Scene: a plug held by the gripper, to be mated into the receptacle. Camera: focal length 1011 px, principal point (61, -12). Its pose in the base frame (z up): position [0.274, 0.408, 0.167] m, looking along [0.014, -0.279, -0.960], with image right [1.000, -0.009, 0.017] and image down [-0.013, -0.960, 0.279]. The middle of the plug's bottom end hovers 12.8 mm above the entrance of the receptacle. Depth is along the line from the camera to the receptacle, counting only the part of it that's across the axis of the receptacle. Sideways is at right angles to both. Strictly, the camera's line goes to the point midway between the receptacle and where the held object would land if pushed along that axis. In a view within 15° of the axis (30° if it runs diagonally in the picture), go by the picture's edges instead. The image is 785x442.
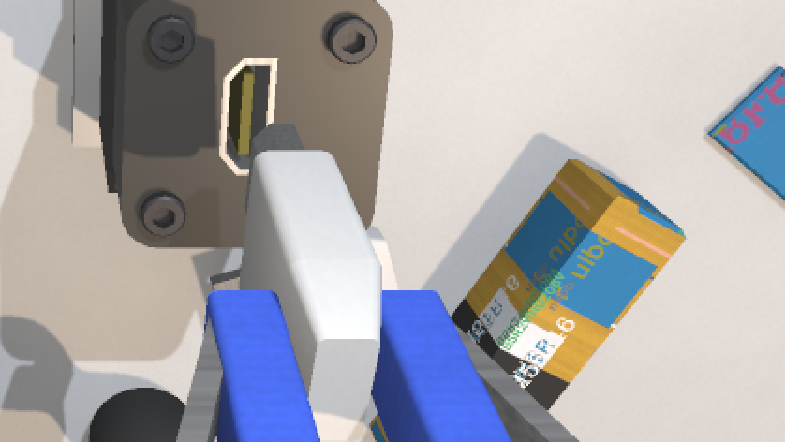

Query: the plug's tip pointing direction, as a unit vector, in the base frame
[0.00, 0.17, -0.99]
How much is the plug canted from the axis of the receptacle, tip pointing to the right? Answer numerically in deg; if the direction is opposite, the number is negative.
4
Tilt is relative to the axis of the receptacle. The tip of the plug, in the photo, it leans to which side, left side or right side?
right
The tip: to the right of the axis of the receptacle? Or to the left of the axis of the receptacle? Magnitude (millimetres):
left, 1 mm
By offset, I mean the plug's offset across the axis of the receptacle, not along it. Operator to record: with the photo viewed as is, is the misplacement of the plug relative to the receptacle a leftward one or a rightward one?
Leftward
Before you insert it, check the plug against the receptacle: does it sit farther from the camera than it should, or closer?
Farther
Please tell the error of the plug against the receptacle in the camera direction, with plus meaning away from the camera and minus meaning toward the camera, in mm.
+1 mm
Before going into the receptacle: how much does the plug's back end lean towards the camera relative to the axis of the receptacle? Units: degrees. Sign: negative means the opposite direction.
-9
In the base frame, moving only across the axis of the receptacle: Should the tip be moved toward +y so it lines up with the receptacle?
yes
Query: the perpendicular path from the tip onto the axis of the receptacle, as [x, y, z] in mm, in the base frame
[0.1, 1.4, 0.0]
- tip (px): (267, 172)
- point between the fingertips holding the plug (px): (317, 324)
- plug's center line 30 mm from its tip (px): (334, 372)
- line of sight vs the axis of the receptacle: 26°
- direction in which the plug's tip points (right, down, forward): [-0.02, -0.44, 0.90]
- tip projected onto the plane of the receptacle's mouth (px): (246, 127)
